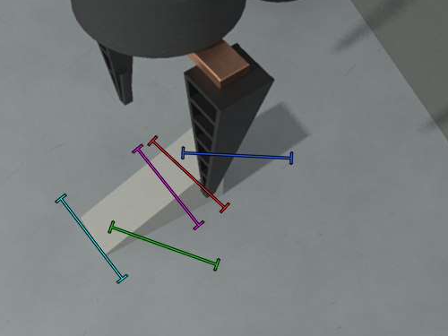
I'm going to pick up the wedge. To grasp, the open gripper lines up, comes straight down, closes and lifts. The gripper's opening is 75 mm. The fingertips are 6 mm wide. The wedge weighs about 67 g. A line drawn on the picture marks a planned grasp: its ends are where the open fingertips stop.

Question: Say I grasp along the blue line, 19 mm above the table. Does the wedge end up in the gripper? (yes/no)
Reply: no
